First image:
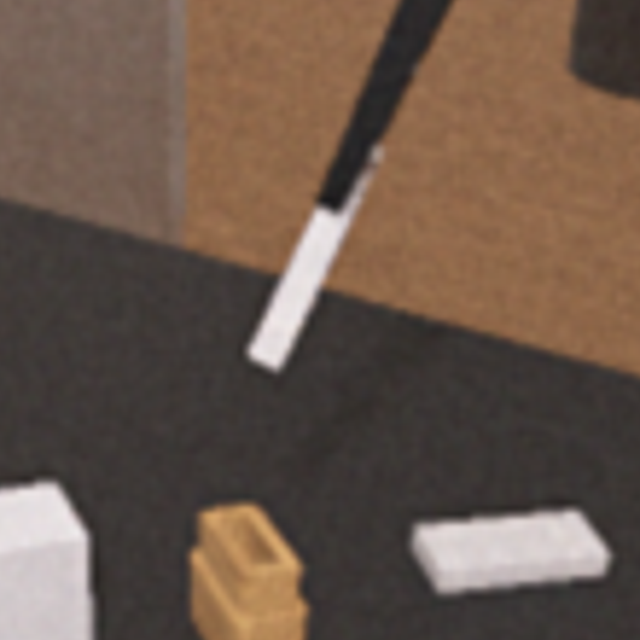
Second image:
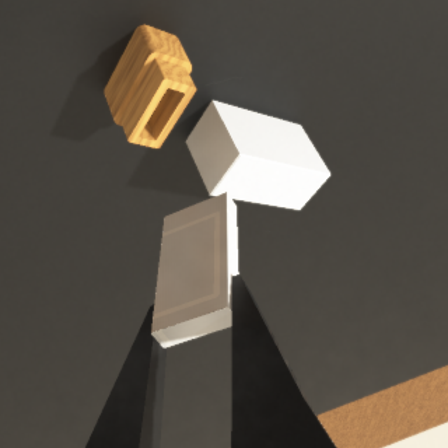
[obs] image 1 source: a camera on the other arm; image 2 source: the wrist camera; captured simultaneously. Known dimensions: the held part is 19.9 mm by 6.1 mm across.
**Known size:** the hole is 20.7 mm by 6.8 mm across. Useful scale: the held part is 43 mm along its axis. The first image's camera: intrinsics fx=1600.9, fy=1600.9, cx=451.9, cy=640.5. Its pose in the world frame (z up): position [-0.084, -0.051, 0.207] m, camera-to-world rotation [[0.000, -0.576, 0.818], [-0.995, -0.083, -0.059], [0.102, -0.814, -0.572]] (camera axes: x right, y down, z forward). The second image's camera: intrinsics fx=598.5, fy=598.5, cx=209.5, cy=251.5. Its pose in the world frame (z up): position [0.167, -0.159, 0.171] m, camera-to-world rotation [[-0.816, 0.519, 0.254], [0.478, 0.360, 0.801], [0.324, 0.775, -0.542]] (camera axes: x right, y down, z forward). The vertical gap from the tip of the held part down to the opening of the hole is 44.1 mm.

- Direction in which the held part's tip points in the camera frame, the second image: [0.01, -0.66, 0.75]
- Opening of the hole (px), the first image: (249, 539)
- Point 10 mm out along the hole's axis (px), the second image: (170, 136)
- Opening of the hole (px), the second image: (161, 115)
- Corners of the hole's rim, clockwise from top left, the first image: (217, 517), (246, 512), (282, 561), (251, 567)
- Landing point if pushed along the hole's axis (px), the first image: (263, 540)
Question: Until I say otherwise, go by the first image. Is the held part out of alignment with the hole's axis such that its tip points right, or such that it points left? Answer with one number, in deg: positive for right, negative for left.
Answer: -22
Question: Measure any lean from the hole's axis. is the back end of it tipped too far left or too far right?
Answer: right
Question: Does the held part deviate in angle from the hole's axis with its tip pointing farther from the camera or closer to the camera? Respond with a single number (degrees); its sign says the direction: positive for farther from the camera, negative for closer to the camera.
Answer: -9
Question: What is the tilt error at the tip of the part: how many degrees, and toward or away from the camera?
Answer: 9° toward the camera
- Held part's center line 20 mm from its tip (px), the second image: (197, 260)
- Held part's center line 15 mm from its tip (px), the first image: (303, 281)
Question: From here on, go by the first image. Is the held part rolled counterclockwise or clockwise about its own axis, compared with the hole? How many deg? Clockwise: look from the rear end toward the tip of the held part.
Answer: 32° clockwise
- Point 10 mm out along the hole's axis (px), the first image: (250, 498)
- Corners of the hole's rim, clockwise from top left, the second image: (167, 87), (185, 93), (155, 141), (138, 137)
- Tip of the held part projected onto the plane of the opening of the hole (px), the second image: (156, 110)
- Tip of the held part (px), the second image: (200, 212)
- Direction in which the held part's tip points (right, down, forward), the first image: [-0.46, 0.81, 0.37]
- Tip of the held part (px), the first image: (270, 350)
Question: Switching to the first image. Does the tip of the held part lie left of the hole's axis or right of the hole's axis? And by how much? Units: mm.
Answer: 3.0 mm right
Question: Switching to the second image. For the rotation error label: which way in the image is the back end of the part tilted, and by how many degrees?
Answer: Left, 15°
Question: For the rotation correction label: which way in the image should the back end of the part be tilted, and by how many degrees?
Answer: Right, 15°
